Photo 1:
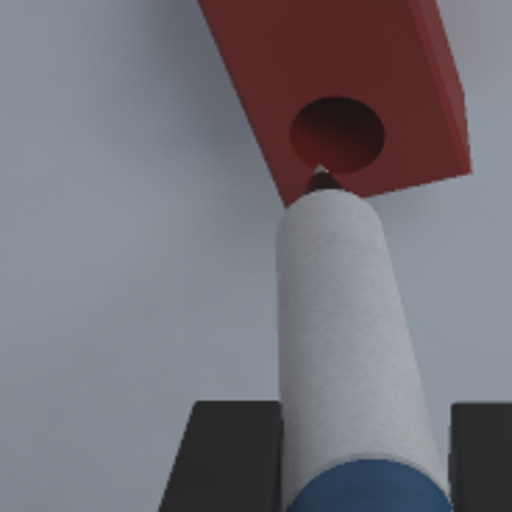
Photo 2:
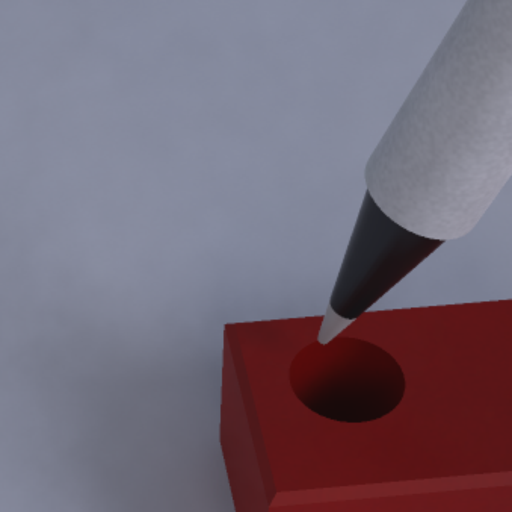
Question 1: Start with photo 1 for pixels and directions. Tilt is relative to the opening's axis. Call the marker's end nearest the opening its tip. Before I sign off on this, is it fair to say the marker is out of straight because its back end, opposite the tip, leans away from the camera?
No
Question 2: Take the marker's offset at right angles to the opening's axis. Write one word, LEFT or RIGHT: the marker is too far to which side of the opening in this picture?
LEFT
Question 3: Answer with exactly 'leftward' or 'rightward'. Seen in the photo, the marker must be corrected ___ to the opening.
rightward
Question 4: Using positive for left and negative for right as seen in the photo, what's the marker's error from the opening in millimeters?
+2.4 mm
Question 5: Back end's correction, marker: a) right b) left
b
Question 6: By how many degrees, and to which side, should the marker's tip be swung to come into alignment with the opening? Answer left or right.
3.5 degrees, right
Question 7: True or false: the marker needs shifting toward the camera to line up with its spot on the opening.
True
